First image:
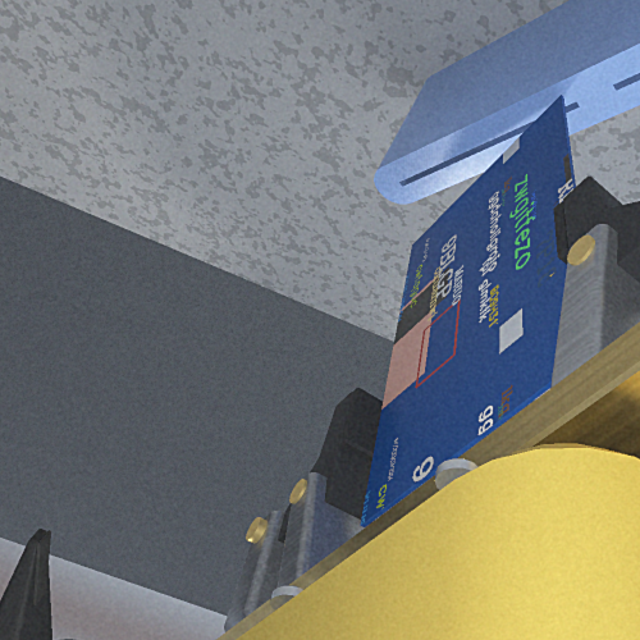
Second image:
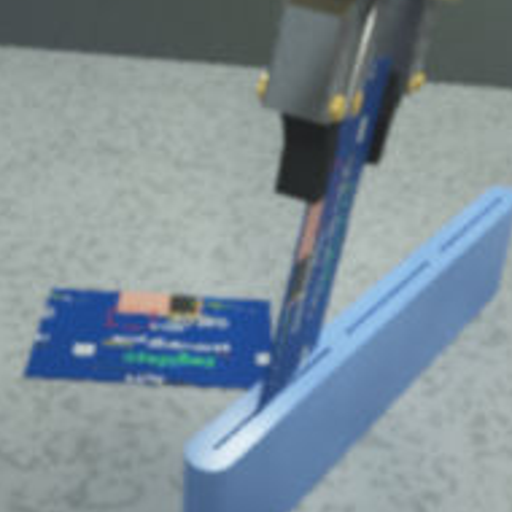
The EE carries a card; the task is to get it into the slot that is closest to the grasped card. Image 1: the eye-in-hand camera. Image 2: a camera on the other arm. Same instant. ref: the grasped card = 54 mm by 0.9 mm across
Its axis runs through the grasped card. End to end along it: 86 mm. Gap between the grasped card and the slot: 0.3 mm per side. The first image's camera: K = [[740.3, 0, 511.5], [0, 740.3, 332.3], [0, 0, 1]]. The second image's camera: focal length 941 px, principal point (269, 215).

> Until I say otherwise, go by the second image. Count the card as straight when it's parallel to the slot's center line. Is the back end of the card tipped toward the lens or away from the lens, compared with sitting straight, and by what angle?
Away from the lens, 14°
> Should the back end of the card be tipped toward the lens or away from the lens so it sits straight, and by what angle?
Toward the lens, 14°
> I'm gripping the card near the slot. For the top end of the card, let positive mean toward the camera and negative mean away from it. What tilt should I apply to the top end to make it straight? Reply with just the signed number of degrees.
14
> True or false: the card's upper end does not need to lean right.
true
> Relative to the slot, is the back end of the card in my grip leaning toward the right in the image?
Yes
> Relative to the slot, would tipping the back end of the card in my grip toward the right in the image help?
No
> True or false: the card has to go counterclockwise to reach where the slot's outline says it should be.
False.
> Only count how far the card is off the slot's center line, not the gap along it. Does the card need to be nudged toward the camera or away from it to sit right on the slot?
Away from it
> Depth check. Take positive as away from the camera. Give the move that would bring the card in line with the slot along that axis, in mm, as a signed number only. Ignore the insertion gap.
+1.5
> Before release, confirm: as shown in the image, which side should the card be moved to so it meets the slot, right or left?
Left
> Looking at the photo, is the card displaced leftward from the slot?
No
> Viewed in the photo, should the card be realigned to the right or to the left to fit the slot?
Left
